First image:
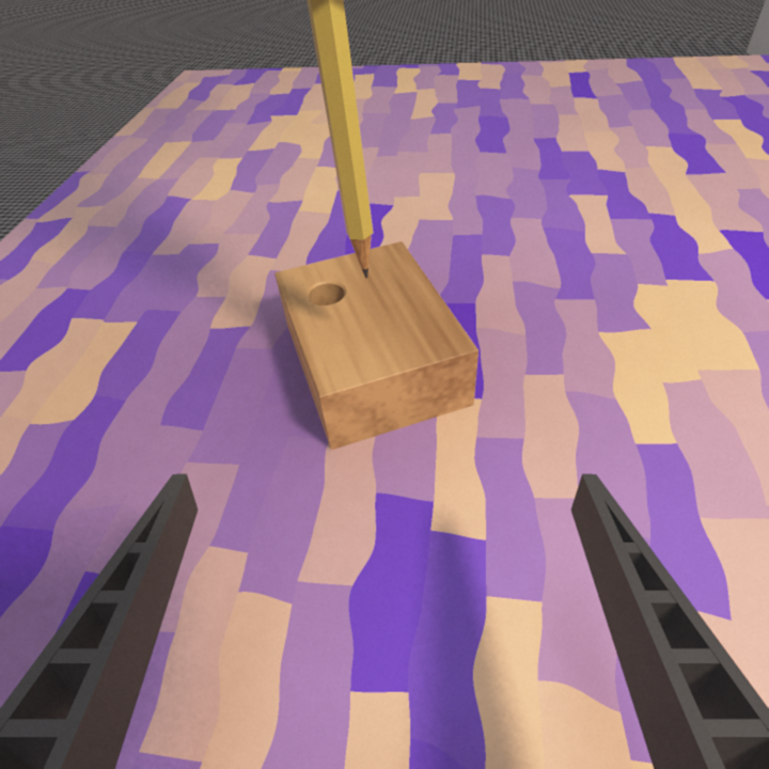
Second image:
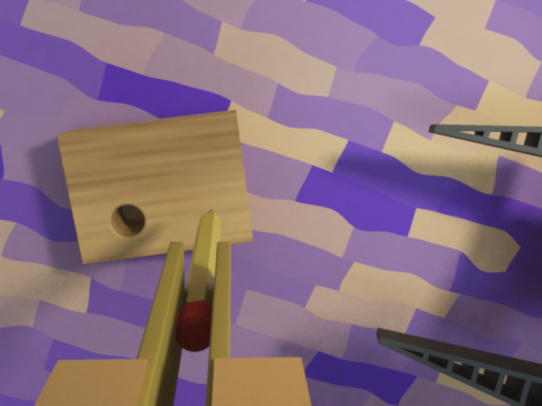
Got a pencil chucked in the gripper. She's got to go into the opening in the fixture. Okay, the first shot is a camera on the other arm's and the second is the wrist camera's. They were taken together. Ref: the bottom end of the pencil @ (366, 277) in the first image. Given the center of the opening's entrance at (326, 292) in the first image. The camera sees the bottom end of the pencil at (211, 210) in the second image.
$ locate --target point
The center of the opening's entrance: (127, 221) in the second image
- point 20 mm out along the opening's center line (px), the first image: (318, 249)
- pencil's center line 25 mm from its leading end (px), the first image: (355, 204)
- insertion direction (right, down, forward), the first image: [0.06, 0.68, 0.73]
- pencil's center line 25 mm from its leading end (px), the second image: (208, 229)
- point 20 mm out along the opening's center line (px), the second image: (118, 233)
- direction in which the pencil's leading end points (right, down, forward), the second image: [-0.08, -0.26, 0.96]
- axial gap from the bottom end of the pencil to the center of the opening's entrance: 31.0 mm
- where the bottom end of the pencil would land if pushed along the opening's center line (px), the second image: (214, 194)
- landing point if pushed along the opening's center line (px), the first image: (373, 350)
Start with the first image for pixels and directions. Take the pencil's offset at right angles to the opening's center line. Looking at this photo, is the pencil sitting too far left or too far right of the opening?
It's sitting too far right.
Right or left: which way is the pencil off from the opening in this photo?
It's off to the right.
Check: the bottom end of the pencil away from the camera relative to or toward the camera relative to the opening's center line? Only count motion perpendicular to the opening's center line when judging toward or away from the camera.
toward
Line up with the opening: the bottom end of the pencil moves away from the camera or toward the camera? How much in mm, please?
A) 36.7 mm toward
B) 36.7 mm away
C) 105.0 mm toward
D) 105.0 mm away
B
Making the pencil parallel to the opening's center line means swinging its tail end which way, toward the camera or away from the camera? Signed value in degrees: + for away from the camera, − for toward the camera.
0
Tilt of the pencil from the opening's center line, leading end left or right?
right
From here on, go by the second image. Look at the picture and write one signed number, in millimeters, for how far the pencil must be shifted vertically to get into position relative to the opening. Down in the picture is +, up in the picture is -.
+11.4 mm
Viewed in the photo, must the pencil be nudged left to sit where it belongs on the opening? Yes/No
Yes
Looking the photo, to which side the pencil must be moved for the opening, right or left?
Left
